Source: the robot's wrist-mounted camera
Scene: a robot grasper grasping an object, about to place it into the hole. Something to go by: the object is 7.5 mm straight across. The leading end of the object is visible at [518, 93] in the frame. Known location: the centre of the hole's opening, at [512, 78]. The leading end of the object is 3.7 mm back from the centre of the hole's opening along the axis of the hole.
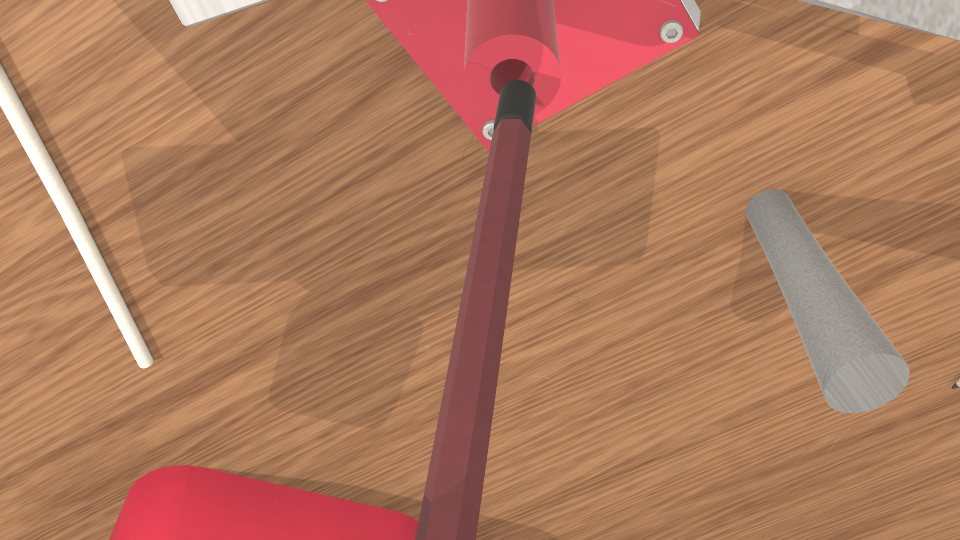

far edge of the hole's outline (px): [512, 97]
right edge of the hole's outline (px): [534, 77]
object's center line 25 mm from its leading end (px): [506, 163]
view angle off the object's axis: 32°
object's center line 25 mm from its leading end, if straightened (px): [520, 165]
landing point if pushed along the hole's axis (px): [518, 83]
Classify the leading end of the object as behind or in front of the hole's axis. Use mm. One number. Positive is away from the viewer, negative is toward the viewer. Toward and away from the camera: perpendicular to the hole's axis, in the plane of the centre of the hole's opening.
1.3
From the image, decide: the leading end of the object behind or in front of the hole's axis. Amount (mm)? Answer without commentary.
behind, 1.3 mm
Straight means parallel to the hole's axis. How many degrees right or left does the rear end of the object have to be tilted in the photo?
6° right.
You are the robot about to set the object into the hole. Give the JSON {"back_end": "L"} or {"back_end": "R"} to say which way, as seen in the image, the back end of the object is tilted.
{"back_end": "L"}
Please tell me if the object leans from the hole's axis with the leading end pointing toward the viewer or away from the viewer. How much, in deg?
away, 1°
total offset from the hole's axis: 1.8 mm
